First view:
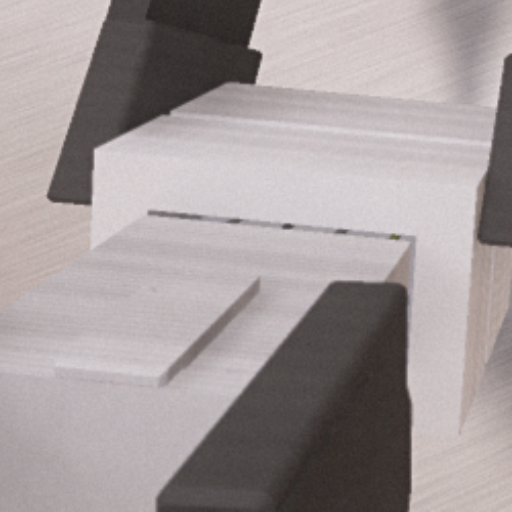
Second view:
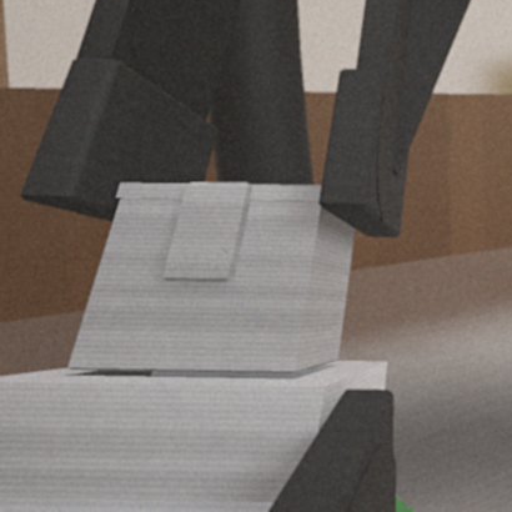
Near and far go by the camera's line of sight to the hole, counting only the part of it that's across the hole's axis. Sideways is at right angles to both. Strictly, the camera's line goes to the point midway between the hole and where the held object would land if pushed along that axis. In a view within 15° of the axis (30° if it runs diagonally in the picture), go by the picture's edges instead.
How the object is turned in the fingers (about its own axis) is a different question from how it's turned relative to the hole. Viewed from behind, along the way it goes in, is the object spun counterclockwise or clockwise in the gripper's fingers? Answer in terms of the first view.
clockwise
